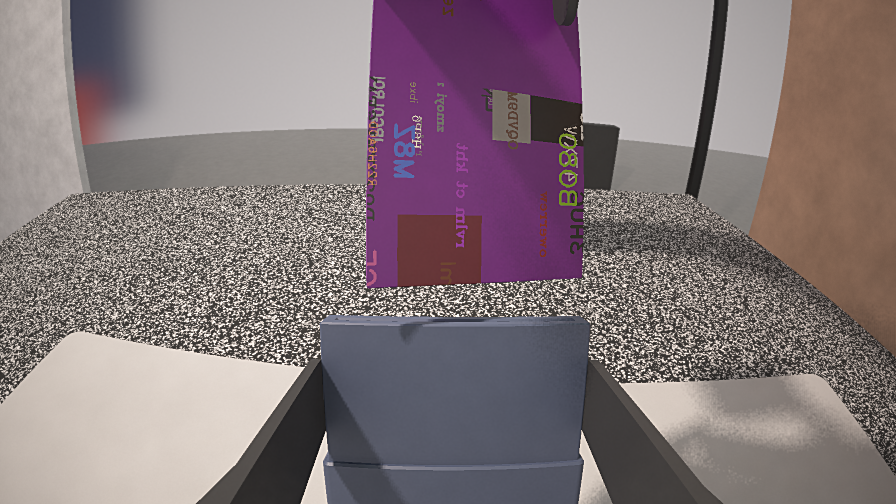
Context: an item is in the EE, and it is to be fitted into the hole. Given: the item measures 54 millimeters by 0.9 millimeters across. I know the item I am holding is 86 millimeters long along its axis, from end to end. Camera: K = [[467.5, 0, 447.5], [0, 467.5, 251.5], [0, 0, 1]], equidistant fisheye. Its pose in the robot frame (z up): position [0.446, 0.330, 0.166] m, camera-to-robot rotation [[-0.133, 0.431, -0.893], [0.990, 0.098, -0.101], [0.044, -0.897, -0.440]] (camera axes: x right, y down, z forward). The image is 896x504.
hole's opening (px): (455, 320)
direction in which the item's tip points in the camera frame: [-0.01, 1.00, 0.07]

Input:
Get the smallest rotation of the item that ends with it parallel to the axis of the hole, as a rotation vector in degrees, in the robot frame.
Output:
[0, 0, 0]

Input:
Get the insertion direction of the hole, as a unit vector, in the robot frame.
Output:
[0.37, 0.08, -0.93]
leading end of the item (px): (485, 283)

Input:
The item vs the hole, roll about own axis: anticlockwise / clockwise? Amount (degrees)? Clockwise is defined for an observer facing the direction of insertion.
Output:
20° anticlockwise

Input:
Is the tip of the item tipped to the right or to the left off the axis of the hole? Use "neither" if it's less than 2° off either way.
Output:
neither

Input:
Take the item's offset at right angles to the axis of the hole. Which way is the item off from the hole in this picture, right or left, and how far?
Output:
Right, 6.6 mm

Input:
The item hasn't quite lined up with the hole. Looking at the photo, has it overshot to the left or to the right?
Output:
It has overshot to the right.

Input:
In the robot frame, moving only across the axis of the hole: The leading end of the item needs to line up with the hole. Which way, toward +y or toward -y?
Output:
-y
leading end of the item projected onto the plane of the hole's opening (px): (484, 321)
